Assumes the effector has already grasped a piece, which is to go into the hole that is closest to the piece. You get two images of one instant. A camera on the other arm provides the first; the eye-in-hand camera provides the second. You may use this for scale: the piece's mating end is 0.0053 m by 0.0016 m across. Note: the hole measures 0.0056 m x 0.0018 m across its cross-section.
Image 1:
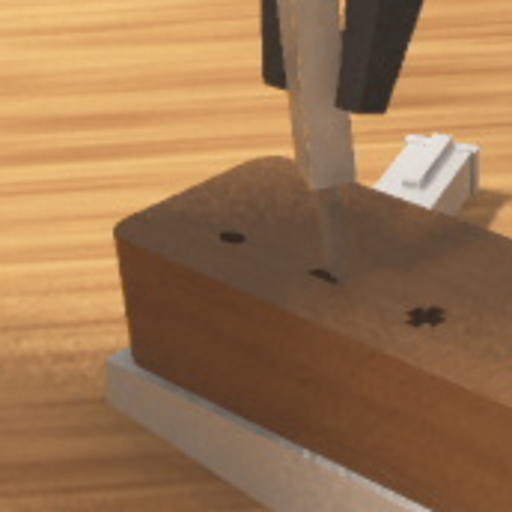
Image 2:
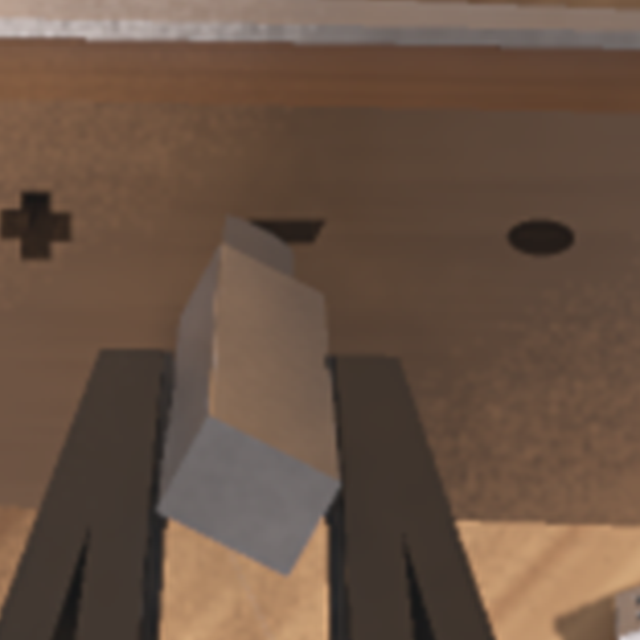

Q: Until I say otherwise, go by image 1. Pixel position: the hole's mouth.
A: [324, 275]

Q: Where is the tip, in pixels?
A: [337, 279]

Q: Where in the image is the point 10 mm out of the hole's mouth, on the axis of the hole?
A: [316, 204]

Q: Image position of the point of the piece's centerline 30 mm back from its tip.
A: [313, 59]

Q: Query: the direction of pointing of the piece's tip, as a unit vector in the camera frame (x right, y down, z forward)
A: [0.11, 0.91, 0.41]

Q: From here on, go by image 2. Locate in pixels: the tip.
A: [253, 231]

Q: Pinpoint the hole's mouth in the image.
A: [286, 231]

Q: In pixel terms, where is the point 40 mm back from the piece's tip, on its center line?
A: [248, 495]

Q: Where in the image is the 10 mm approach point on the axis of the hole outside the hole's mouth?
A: [288, 281]

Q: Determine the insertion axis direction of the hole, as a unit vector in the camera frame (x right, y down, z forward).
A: [0.05, -0.14, 0.99]

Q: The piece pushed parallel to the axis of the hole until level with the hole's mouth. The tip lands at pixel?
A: [253, 230]

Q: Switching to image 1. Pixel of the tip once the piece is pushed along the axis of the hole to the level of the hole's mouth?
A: [337, 280]

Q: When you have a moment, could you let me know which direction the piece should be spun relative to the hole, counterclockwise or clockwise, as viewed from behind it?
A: Counterclockwise

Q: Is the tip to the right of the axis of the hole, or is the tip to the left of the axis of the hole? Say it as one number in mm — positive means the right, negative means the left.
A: +1.5

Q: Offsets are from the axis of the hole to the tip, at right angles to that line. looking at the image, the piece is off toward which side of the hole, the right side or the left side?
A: the right side

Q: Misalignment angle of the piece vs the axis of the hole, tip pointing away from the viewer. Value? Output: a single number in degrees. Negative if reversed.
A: 0

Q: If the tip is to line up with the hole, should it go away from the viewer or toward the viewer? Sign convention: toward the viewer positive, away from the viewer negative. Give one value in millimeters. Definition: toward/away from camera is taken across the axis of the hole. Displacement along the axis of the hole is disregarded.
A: -1.8

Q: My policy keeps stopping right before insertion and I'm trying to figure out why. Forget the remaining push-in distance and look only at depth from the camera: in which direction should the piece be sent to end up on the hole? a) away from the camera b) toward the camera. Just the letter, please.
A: a

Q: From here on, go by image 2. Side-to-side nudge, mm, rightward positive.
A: 2.4 mm

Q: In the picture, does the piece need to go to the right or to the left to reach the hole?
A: It needs to go to the right.
